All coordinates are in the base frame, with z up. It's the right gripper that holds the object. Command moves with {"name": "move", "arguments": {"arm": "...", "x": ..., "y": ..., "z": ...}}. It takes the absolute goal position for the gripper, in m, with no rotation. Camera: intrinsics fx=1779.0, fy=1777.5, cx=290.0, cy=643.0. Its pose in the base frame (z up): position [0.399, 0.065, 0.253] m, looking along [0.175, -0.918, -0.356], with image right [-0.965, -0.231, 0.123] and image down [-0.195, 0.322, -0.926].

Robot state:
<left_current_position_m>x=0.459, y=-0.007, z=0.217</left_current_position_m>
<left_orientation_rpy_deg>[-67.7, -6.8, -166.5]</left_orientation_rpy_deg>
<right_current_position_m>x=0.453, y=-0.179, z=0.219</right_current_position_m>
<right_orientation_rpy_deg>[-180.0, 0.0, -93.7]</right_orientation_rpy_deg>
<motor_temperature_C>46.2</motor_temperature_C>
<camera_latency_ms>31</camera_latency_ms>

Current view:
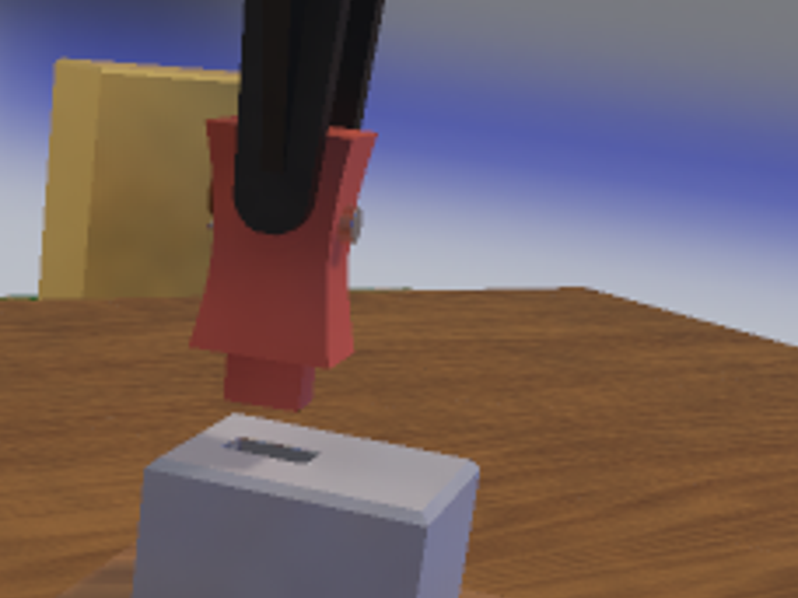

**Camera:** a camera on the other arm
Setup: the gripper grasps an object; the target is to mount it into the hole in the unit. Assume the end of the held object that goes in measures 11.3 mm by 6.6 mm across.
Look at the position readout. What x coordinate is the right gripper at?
0.453
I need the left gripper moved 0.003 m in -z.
{"name": "move", "arguments": {"arm": "left", "x": 0.459, "y": -0.007, "z": 0.214}}
